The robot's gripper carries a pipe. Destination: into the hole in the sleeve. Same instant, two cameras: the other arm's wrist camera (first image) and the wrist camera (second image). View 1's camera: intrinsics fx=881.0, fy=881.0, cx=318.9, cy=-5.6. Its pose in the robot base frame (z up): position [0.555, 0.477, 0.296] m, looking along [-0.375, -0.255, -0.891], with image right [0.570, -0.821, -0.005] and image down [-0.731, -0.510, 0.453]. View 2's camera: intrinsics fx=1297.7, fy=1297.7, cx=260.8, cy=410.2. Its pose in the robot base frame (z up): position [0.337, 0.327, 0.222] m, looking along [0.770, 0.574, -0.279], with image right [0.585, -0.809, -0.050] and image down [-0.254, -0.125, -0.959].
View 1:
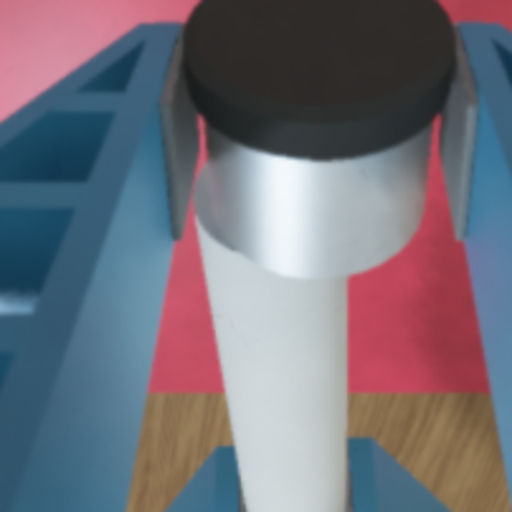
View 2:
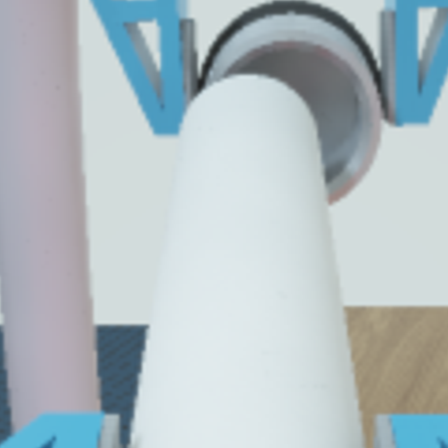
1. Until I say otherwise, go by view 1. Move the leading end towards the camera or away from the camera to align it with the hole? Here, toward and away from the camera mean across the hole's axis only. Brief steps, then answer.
Leading end at (270, 190), hole at (318, 190)
Gap along the axis ≈ 2.2 mm
Pushed straight in, it lands at (270, 177)
Its miss has a component of 13.2 px away from the camera
Scale that way ≈ 5.85 px/mm
Offset = 13.2 / 5.85 = 2.3 mm
Final answer: towards

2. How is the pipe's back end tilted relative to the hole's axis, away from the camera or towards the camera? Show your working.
Leading end at (270, 190)
50 mm back along its center line: (286, 380)
If it were straight, that would be at (278, 408)
The difference has a component of 27.1 px away from the camera
At about 5.75 px/mm, that's 27.1 / 5.75 = 4.7 mm
Its back end leans asin(4.7 / 50) = 5° that way, so its leading end points towards the camera
Final answer: away

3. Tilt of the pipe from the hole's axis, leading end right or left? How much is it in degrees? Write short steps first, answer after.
Leading end at (270, 190)
50 mm back along its center line: (286, 380)
If it were straight, that would be at (278, 408)
The difference has a component of 8.0 px right
At about 6.14 px/mm, that's 8.0 / 6.14 = 1.3 mm
Its back end leans asin(1.3 / 50) = 1° that way, so its leading end points left
Final answer: left, 1°
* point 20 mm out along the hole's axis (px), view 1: (317, 291)
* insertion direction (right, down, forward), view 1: [0.01, -0.83, -0.56]
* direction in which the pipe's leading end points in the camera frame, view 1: [-0.02, -0.77, -0.64]
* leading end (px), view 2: (248, 144)
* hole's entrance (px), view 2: (289, 125)
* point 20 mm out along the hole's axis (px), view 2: (289, 155)
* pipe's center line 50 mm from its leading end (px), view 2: (247, 281)
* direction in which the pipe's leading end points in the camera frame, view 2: [-0.01, -0.48, 0.87]
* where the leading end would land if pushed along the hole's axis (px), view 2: (249, 140)
